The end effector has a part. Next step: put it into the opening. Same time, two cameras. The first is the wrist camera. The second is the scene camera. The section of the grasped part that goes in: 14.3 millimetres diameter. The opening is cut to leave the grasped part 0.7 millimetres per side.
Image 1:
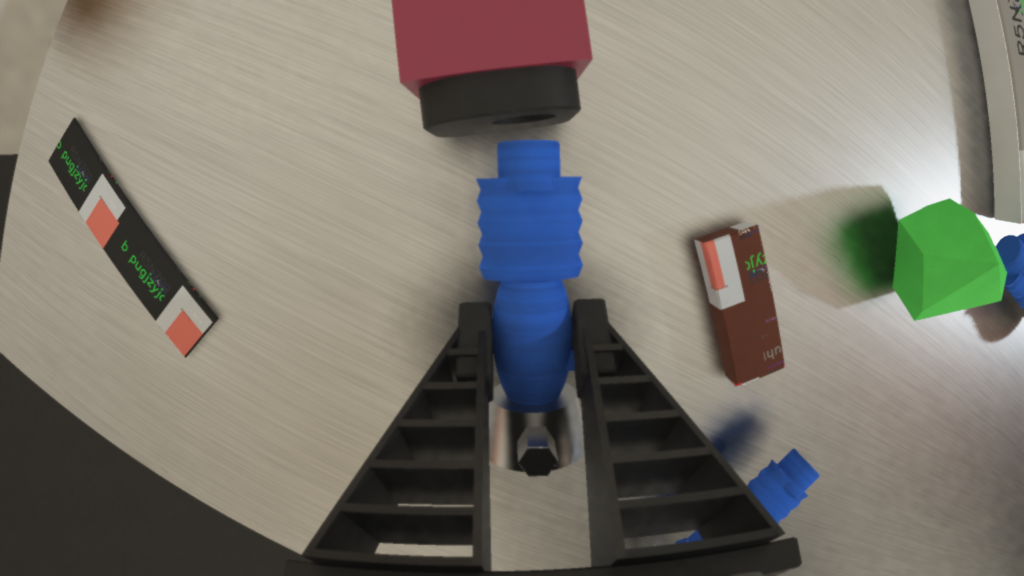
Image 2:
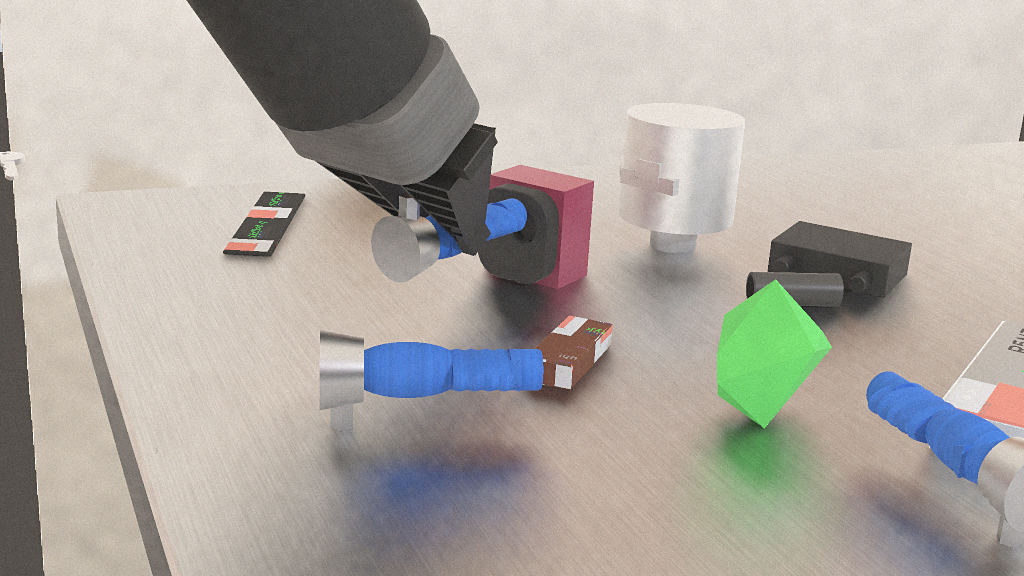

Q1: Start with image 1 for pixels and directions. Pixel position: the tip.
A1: (528, 142)
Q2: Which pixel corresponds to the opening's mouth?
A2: (524, 119)
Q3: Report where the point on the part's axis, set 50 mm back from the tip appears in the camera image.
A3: (532, 352)
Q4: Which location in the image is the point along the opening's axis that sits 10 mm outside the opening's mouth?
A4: (528, 160)
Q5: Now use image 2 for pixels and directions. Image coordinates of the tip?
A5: (515, 213)
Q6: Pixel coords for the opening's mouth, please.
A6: (521, 227)
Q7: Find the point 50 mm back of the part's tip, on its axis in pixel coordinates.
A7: (438, 236)
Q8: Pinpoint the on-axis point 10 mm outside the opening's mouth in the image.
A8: (509, 231)
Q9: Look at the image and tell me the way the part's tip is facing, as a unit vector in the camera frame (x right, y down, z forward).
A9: [0.64, -0.23, 0.74]
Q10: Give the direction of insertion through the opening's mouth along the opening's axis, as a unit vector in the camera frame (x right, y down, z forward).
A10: [0.56, -0.25, 0.79]
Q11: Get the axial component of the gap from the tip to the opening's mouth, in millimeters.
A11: 6.1 mm
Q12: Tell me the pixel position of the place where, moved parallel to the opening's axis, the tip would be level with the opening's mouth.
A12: (522, 211)
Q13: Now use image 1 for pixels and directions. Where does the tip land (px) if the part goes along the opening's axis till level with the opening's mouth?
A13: (525, 115)
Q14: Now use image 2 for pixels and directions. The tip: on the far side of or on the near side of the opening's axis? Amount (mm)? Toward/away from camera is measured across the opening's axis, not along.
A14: near side, 3.6 mm
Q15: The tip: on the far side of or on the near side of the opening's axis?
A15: near side
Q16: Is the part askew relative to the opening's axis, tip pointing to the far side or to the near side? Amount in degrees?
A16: near side, 5°
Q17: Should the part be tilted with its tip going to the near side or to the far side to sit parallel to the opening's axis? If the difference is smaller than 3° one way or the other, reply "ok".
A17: far side
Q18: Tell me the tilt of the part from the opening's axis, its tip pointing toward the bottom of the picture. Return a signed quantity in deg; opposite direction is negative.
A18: 3
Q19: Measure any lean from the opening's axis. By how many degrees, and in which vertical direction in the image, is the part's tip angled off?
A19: 3° down
